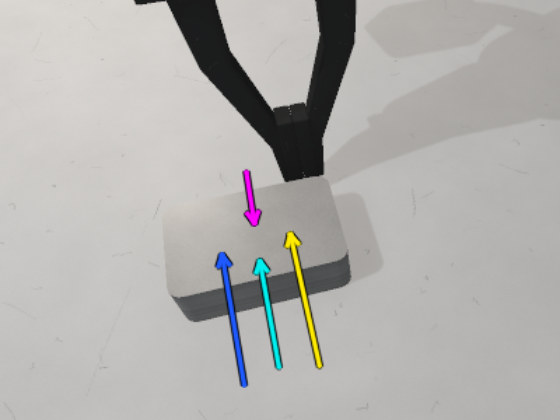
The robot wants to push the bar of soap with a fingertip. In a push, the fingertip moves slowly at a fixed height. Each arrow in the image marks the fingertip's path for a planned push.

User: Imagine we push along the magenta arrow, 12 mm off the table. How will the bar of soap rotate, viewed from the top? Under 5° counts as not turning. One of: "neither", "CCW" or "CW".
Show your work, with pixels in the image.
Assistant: The push goes from [246, 172] to [254, 223].
In the image, it goes mostly down.
The center of mass is at [258, 246].
The push's line passes through the center of mass.
Pushing down, through the center of mass, slides it with almost no turn.
Answer: neither
